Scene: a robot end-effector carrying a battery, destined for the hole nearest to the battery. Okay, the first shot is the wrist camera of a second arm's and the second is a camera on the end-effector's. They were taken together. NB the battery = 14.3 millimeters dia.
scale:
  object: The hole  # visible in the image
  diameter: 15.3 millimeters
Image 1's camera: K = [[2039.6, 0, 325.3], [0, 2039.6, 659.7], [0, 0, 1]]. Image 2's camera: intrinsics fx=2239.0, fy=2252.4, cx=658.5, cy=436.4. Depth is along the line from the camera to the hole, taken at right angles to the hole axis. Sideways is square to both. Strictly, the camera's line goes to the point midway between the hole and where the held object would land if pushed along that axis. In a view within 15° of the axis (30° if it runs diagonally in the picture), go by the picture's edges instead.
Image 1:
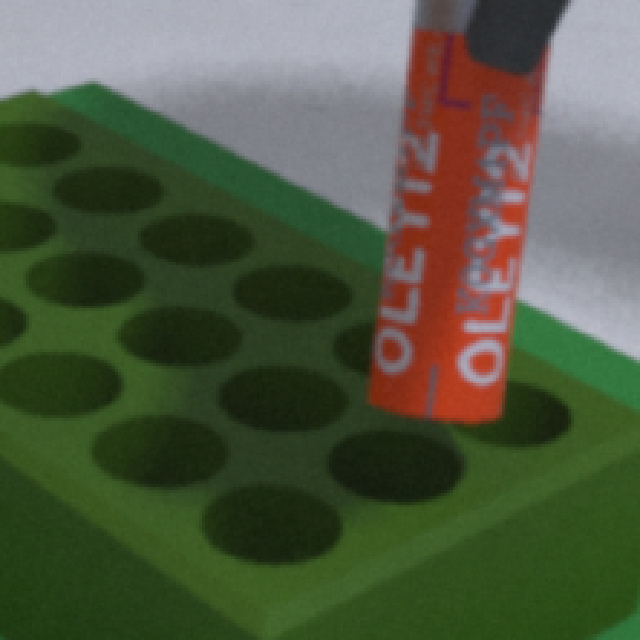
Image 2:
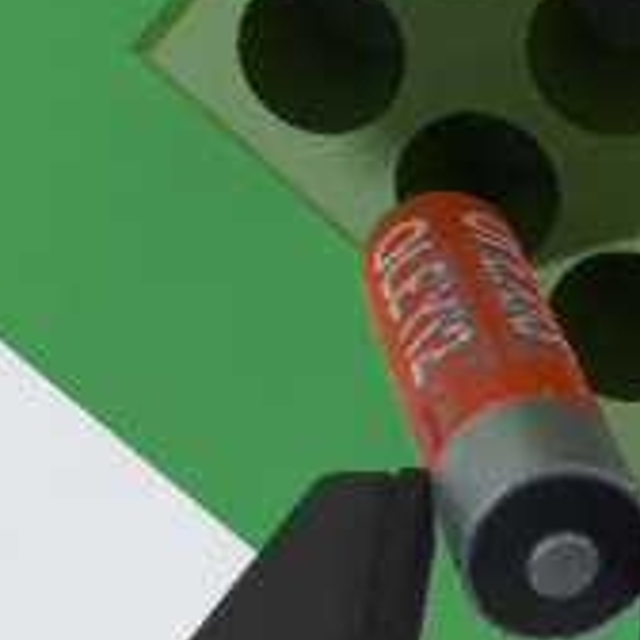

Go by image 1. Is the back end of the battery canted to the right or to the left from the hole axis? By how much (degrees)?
Right, 1°
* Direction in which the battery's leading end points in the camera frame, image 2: [-0.25, -0.47, 0.85]
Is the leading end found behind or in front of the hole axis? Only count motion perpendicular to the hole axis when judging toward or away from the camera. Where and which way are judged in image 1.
In front
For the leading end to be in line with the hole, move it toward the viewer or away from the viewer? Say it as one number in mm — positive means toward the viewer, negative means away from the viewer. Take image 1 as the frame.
-1.9
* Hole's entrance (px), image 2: (476, 193)
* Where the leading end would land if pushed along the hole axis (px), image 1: (426, 478)
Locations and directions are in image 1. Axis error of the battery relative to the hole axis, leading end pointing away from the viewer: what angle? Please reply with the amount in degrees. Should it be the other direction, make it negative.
-21
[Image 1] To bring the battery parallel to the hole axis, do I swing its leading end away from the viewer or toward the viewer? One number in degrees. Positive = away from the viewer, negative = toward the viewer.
+21
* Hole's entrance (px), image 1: (394, 466)
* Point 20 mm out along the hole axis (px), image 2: (431, 279)
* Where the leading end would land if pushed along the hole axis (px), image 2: (457, 229)
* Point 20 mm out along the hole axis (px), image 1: (409, 305)
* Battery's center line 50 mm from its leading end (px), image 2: (560, 559)
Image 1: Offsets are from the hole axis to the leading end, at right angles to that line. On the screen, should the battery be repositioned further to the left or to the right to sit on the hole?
It should be repositioned further to the left.
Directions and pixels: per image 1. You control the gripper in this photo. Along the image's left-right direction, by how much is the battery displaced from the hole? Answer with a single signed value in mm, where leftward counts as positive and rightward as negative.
-3.6 mm
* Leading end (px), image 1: (433, 410)
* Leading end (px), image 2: (438, 266)
